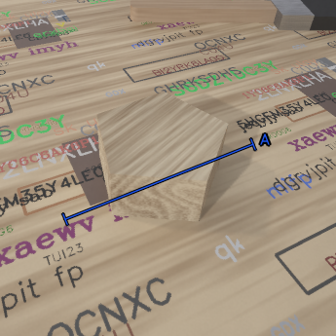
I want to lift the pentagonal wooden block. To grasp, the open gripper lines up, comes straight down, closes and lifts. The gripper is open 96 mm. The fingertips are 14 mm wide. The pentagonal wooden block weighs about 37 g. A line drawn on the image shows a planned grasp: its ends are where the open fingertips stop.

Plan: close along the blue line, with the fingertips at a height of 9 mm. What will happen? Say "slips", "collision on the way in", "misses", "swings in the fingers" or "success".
success
